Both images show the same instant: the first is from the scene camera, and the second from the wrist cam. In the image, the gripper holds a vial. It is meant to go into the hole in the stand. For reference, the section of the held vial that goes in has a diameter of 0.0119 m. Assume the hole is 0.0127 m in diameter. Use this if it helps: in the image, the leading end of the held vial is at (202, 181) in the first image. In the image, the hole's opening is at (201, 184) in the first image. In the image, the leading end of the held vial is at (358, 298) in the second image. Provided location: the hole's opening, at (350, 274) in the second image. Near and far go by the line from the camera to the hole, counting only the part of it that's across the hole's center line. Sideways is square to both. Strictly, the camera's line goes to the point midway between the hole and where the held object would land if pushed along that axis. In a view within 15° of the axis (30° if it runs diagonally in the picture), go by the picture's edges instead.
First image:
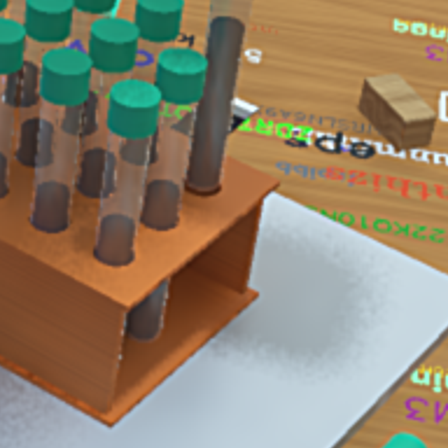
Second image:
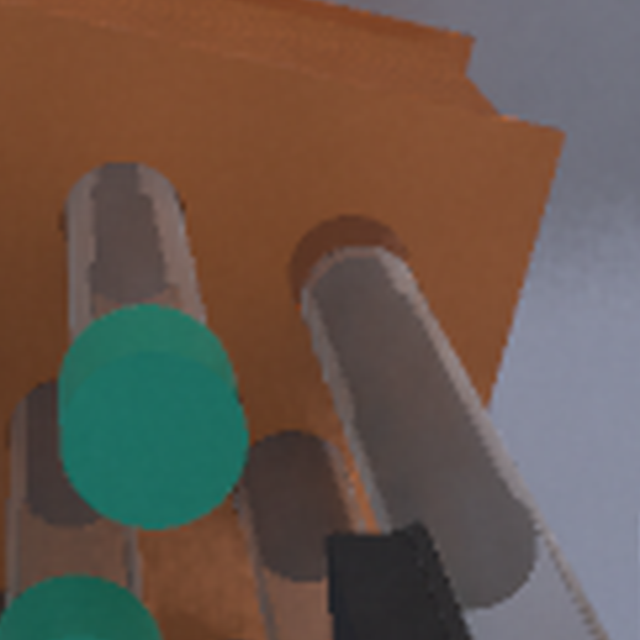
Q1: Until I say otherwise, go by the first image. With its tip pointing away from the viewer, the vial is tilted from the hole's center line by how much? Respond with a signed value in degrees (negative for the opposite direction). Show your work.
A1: If it were straight, the vial would be seen about 55° from end-on
It's seen about 55° from end-on
Its back end leans 55 - 55 = 0°
Final answer: 0

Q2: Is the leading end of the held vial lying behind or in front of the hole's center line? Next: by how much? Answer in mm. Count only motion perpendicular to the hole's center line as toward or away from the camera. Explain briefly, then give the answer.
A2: The first image: tip at (202, 181), hole at (201, 184)
The second image: tip at (358, 298), hole at (350, 274)
Let g be the gap along the axis, d the offset away from the first image's camera, and s the offset to the right in the first image
s ≈ 0.0 mm
In the first image it looks 1.2 mm out along the axis: 0.82 g + 0.57 d = 1.2
In the second image it looks 2.5 mm out along the axis: 0.34 g - 0.93 d + 0.16 s = 2.5
Solving: g = 2.7 mm, d = -1.7 mm
Final answer: In front, 1.7 mm

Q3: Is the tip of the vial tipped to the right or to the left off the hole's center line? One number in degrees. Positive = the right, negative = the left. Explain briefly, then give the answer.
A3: Tip at (202, 181)
50 mm back along its center line: (224, 44)
If it were straight, that would be at (224, 44)
The difference has a component of 0.0 px to the right
At about 3.39 px/mm, that's 0.0 / 3.39 = 0.0 mm
Its back end leans asin(0.0 / 50) = 0° that way
Final answer: 0

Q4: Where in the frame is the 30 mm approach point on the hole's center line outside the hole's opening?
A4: (214, 105)

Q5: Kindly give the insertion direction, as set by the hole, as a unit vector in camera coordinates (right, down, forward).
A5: [-0.08, 0.79, 0.60]

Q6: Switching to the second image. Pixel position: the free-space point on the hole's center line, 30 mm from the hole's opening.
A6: (399, 382)

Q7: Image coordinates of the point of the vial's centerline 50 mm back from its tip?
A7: (453, 509)

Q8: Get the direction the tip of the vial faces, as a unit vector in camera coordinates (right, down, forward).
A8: [0.03, -0.13, 0.99]

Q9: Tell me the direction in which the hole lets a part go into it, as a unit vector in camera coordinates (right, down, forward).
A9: [0.03, -0.13, 0.99]

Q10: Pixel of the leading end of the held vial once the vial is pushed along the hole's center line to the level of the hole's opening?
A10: (354, 290)

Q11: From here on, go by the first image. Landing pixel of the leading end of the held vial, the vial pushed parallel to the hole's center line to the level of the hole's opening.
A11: (201, 187)
